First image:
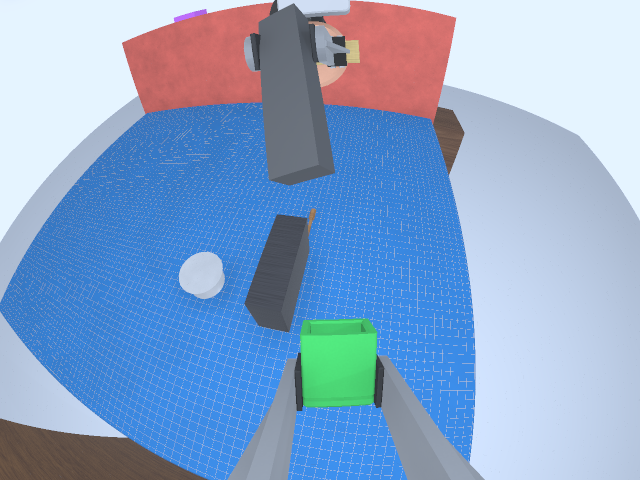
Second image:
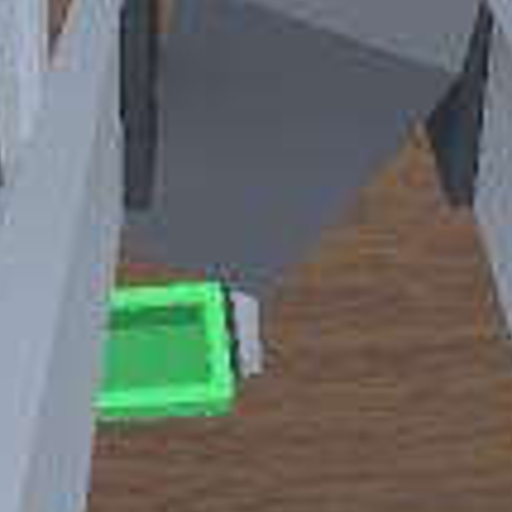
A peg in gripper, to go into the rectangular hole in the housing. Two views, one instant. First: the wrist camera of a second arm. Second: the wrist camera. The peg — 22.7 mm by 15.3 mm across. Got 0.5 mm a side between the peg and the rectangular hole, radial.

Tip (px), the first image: (302, 176)
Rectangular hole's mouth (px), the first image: (337, 326)
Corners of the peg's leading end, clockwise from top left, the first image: (268, 180), (318, 164), (335, 173), (289, 185)
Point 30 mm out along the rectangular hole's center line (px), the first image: (336, 258)
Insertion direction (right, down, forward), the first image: [0.02, 1.00, -0.02]
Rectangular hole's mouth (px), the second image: (142, 346)
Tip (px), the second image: (209, 229)
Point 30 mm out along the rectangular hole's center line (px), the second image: (133, 323)
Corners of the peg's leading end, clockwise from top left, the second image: (155, 157), (300, 211), (266, 302), (116, 245)
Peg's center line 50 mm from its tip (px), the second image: (261, 127)
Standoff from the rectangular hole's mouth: 0.0637 m
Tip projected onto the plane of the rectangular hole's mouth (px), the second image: (211, 300)
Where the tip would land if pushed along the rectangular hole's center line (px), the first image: (305, 332)
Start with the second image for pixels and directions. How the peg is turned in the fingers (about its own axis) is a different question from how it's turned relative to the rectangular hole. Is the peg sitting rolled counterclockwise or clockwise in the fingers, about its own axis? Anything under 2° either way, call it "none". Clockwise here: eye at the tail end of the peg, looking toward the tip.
Clockwise
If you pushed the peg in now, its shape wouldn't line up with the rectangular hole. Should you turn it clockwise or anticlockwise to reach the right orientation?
Turn it anticlockwise.
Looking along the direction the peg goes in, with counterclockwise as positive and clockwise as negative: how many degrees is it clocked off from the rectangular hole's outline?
-27°
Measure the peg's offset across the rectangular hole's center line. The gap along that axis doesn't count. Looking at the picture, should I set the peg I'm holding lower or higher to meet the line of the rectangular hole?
lower
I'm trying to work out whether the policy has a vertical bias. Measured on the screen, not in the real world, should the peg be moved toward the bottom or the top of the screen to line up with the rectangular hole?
Bottom
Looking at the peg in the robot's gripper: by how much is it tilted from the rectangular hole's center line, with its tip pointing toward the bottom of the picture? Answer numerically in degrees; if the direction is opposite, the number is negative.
1
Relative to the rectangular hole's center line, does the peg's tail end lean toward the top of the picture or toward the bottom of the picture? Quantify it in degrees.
Up, 1°
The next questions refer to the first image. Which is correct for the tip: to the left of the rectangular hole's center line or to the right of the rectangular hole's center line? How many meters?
Left, 0.0137 m
